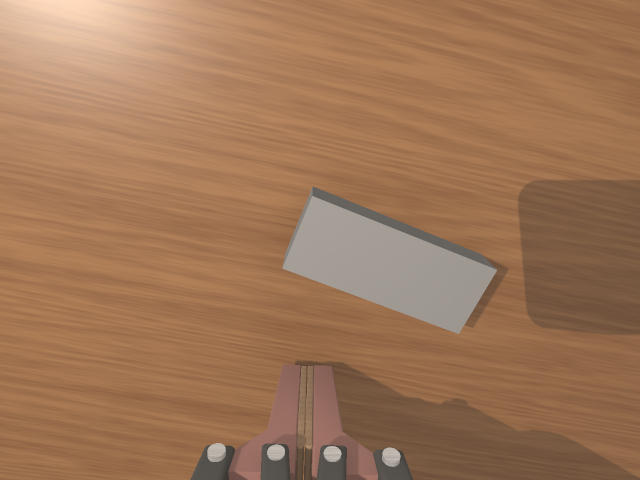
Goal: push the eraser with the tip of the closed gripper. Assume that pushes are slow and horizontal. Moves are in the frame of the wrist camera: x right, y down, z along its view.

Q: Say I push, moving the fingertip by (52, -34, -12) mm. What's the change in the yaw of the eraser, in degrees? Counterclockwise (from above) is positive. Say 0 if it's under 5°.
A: 29

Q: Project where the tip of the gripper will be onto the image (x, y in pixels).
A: (464, 289)

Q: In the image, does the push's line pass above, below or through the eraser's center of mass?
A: Below it

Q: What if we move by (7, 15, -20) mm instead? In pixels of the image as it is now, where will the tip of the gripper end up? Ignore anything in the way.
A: (326, 453)
